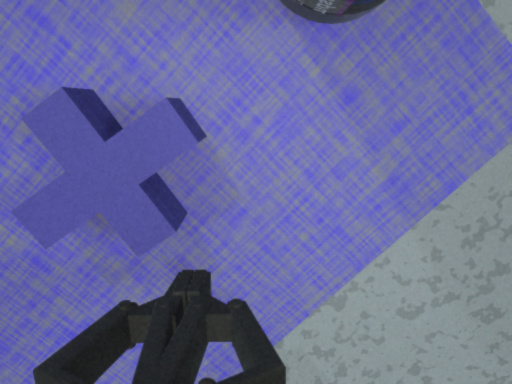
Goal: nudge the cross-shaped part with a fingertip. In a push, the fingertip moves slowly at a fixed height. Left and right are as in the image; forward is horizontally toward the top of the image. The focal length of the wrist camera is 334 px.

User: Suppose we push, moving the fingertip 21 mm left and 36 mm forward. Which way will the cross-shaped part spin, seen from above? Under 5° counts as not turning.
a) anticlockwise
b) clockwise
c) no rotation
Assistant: c
